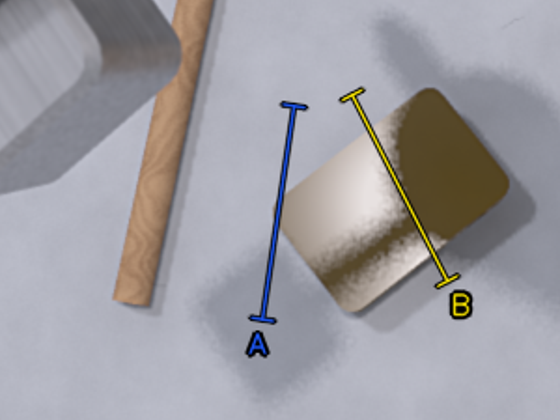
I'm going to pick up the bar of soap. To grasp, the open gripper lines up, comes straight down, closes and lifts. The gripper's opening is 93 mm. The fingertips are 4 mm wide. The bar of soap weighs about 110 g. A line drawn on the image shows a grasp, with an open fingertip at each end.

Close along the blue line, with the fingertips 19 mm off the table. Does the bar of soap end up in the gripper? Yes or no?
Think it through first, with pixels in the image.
Open fingertips: (262, 319) and (294, 106)
Way in: clear.
The fingers overlap it by 7 mm from their tips.
They meet a corner or a slope.
That's too steep for friction to hold.
Answer: No
